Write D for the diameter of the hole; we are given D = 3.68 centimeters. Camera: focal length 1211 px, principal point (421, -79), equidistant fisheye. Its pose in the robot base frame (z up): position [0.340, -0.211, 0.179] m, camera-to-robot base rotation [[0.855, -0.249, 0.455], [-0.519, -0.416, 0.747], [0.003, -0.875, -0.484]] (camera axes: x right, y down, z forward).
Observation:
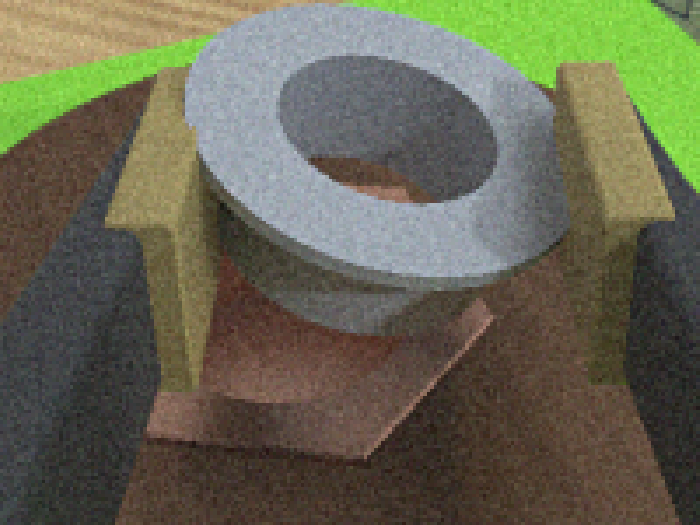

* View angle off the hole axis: 43°
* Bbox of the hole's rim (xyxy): [150, 210, 413, 402]
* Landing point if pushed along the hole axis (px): (359, 314)
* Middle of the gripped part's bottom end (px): (355, 226)

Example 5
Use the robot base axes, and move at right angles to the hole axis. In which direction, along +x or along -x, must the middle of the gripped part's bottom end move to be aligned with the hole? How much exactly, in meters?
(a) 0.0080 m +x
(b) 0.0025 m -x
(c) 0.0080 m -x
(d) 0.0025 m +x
c

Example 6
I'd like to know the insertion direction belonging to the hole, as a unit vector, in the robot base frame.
[0.00, 0.00, -1.00]

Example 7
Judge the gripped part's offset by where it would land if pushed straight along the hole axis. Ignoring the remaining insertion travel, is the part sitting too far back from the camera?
No.

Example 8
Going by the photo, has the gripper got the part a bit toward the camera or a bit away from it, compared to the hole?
A bit toward the camera, 3.9 mm.
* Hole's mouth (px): (281, 299)
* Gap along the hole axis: 0.0168 m
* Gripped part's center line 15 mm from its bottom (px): (384, 139)
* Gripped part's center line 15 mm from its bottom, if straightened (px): (351, 135)
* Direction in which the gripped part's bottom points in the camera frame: [-0.27, 0.85, 0.46]
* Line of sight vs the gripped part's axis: 48°

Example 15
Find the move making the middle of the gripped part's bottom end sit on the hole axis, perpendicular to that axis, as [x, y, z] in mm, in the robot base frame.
[-8.0, 7.9, 0.0]
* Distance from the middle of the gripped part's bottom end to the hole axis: 0.0112 m
